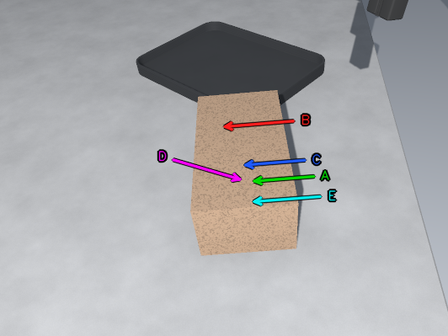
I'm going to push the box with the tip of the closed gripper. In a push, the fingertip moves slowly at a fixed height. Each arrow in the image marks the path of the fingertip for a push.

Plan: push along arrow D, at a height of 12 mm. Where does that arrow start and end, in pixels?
From [173, 159] to [239, 179]

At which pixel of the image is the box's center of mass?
[242, 165]

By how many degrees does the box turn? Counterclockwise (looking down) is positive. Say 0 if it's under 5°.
0
